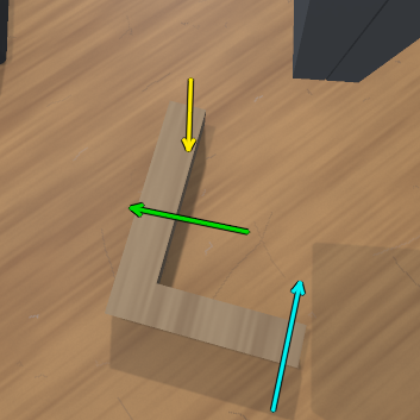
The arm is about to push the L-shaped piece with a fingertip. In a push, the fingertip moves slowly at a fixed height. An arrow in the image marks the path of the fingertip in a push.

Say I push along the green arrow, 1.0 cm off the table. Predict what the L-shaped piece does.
It slides, and turns counterclockwise by about 15° (seen from above).
